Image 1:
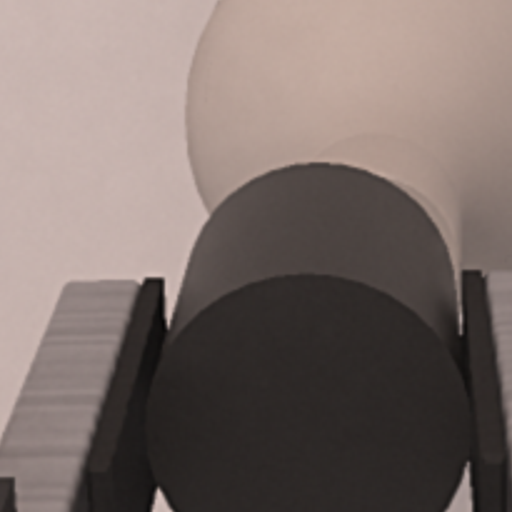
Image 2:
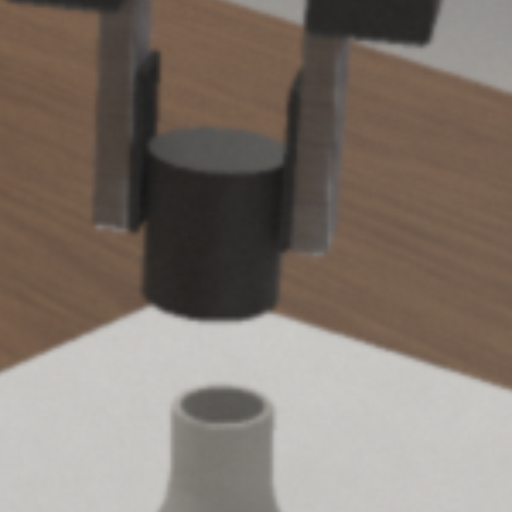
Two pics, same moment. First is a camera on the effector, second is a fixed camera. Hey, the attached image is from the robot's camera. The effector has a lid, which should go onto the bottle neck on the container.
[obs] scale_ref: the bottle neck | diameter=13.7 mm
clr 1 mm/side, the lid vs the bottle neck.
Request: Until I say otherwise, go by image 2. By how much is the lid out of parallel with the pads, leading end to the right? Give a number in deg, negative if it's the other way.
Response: 0
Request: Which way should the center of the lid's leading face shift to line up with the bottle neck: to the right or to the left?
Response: Right
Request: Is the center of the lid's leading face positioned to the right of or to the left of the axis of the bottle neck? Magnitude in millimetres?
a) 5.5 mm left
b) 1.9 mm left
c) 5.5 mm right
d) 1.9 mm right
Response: b
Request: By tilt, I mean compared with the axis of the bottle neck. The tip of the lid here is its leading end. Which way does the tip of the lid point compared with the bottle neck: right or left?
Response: Left
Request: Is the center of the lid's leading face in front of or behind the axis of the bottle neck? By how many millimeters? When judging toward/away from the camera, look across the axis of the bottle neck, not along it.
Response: Behind, 3.4 mm
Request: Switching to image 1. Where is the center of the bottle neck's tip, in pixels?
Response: [369, 259]
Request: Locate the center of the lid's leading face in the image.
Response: [320, 291]
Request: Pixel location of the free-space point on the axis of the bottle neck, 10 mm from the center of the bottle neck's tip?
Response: [362, 311]
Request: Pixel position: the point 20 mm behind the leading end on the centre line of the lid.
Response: [308, 426]
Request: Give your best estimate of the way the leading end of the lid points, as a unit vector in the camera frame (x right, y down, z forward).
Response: [0.01, -0.14, 0.99]
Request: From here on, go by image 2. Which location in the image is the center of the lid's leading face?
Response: [209, 295]
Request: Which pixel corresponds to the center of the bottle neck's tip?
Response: [222, 405]
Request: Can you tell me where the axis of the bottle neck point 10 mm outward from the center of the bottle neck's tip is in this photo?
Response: [223, 334]
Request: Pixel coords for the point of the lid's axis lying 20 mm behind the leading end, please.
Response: [219, 152]
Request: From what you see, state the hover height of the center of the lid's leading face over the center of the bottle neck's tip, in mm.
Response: 14.0 mm
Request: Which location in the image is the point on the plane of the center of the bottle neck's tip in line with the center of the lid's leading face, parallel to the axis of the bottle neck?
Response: [208, 393]
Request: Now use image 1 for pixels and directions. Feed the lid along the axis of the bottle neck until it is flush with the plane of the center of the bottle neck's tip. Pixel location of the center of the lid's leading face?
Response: [335, 221]
